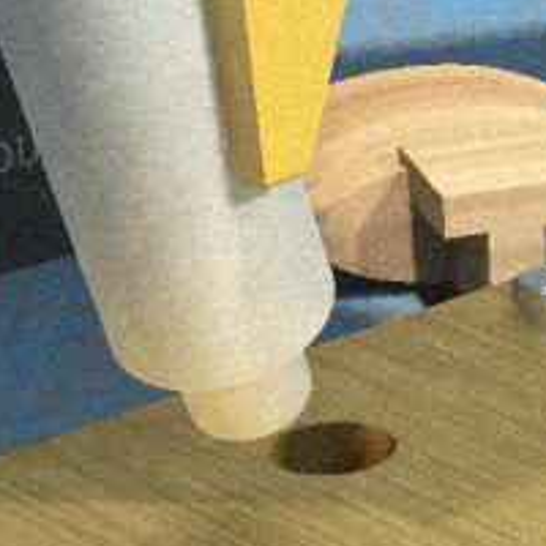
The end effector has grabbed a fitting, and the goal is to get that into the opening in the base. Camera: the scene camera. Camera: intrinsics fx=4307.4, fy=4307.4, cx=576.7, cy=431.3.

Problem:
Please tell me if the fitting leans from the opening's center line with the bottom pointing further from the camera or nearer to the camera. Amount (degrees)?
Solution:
Further, 20°
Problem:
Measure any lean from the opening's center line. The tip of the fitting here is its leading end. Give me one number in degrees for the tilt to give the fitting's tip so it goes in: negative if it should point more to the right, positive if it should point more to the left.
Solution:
+11°
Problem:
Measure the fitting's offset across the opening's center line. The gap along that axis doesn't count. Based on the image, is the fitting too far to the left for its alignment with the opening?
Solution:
Yes
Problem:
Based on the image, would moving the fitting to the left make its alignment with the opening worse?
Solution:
Yes
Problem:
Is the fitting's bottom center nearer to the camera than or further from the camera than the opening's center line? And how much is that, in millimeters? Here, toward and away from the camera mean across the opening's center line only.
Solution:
Nearer, 2.1 mm
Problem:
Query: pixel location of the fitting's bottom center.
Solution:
(251, 398)
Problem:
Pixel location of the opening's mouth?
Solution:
(331, 448)
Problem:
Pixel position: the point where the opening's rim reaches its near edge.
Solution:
(333, 474)
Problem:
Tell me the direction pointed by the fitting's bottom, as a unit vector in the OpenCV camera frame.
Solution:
[0.19, 0.70, 0.69]
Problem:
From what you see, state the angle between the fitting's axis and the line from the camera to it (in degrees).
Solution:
48°
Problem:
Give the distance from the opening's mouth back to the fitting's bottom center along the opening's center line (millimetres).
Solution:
5.5 mm
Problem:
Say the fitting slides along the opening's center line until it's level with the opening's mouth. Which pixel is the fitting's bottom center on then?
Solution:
(256, 464)
